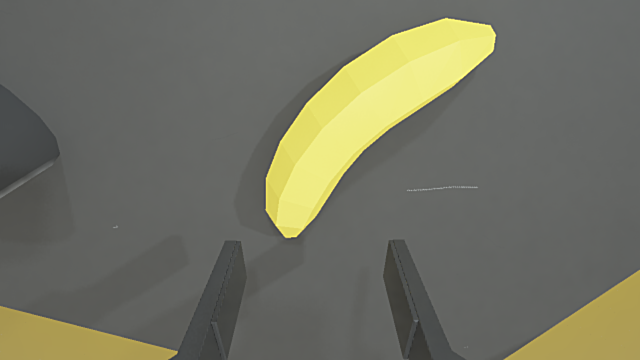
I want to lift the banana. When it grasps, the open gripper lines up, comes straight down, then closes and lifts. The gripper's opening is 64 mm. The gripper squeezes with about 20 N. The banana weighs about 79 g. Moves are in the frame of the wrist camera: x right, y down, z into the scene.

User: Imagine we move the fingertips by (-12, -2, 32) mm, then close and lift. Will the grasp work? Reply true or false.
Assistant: false

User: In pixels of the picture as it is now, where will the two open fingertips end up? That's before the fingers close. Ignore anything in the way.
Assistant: (236, 240) and (351, 240)

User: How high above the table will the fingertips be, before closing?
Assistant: 16 mm

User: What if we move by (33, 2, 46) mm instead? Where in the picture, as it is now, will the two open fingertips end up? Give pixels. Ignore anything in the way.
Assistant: (317, 242) and (423, 242)

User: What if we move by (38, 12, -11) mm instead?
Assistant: (328, 295) and (480, 294)

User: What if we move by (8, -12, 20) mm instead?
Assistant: (269, 226) and (392, 225)

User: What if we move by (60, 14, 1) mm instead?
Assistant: (377, 290) and (516, 289)
